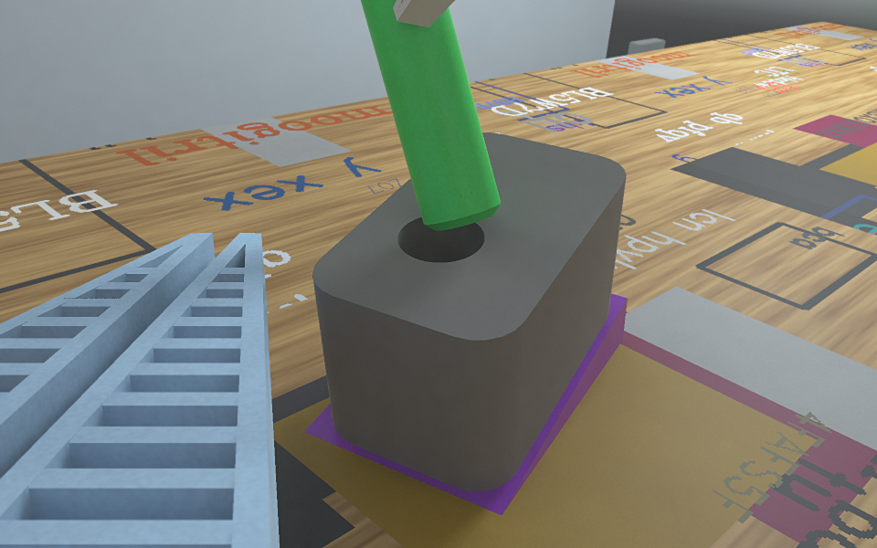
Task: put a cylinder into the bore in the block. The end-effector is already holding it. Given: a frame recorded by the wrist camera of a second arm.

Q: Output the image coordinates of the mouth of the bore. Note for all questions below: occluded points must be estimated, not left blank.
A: (441,237)
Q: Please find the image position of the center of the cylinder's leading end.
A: (464,221)
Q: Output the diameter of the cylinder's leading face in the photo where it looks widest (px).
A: 61
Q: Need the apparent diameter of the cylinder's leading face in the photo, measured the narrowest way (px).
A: 7
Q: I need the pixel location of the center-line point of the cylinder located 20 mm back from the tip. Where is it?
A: (440,132)
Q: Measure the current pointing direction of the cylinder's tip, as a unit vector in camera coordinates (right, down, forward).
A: [0.27, 0.95, 0.17]
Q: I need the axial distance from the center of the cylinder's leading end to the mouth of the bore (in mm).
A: 3.5
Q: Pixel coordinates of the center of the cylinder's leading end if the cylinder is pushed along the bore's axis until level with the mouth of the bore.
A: (464,235)
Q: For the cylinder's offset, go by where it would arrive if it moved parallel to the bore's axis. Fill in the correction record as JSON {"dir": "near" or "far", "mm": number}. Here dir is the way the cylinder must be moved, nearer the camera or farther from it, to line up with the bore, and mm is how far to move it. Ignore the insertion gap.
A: {"dir": "near", "mm": 0.8}
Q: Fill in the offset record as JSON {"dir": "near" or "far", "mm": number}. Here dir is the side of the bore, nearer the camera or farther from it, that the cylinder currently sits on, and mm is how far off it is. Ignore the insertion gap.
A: {"dir": "far", "mm": 0.8}
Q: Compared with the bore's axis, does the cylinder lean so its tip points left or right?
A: Right
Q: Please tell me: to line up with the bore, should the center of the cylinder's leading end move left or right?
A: Left
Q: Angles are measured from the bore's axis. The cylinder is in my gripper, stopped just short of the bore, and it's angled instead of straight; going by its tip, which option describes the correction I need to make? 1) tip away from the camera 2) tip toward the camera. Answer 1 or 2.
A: 1
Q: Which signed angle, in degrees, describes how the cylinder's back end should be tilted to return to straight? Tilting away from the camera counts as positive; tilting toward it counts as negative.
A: -26°
